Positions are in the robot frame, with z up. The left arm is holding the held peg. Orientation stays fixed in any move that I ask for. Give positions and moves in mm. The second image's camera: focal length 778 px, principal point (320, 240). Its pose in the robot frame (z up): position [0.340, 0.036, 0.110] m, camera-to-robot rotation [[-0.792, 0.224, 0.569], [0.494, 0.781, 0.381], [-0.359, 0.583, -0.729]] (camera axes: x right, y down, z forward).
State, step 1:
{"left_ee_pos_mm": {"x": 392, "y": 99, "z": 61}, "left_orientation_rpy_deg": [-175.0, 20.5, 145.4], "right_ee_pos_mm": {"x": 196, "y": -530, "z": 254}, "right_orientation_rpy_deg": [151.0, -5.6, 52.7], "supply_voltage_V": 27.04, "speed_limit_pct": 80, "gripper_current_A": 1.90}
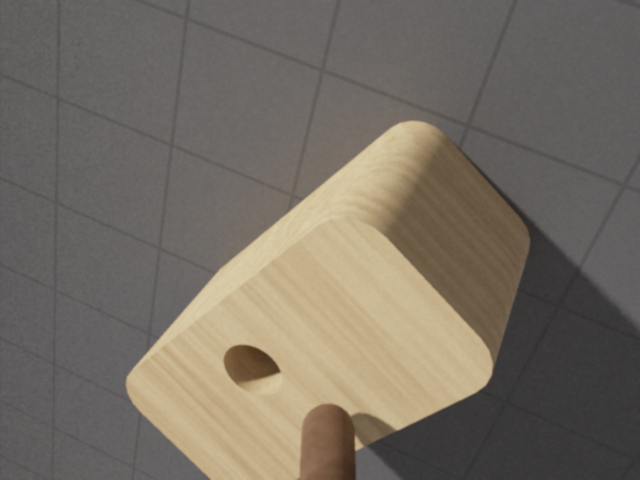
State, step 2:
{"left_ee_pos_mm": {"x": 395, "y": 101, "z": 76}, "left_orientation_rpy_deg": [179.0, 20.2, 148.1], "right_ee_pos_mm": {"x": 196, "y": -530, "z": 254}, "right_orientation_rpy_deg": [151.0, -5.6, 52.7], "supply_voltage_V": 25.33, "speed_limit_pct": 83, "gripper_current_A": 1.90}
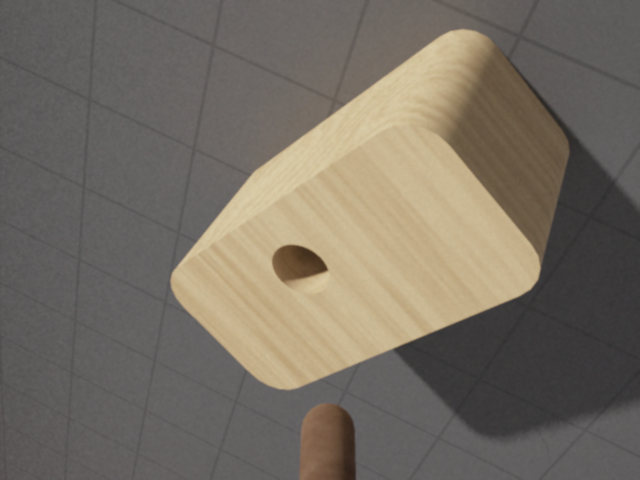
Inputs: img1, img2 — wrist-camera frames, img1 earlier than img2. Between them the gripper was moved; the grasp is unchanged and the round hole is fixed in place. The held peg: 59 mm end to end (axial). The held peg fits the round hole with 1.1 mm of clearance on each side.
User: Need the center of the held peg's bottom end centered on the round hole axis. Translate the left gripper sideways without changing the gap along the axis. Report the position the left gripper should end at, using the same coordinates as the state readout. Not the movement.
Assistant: {"x": 399, "y": 88, "z": 76}
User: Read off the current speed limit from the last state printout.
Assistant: 83%
